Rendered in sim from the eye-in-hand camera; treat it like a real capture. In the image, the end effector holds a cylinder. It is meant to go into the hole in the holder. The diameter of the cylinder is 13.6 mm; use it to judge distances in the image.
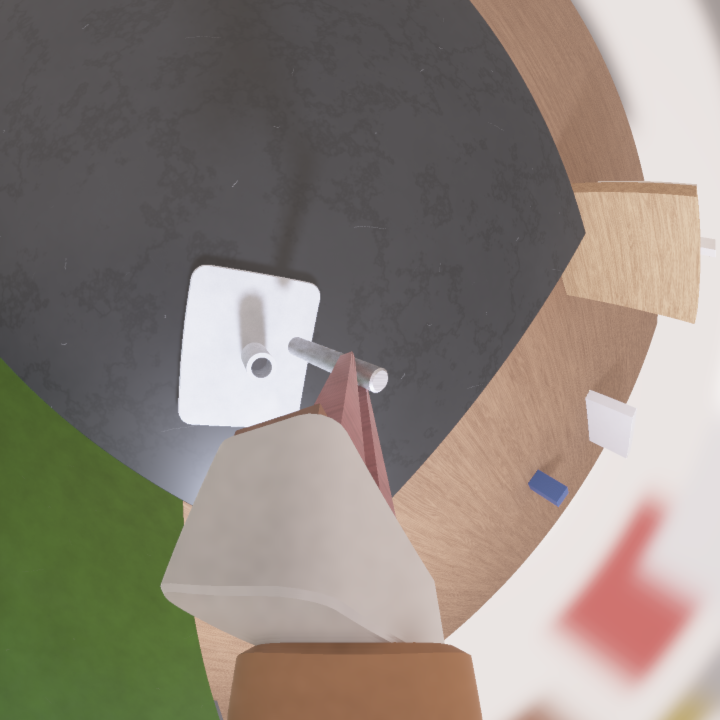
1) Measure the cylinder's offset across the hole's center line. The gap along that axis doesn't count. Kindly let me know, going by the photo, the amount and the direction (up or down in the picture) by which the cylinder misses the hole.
Up, 13 mm

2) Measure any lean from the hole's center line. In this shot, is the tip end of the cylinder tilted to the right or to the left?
It's tilted to the left.

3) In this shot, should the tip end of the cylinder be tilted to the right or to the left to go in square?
It should be tilted to the right.

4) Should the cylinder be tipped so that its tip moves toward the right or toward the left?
Its tip should move toward the right.

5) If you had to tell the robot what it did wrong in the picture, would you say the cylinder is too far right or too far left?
I'd say it's too far right.

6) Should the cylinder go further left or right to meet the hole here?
left
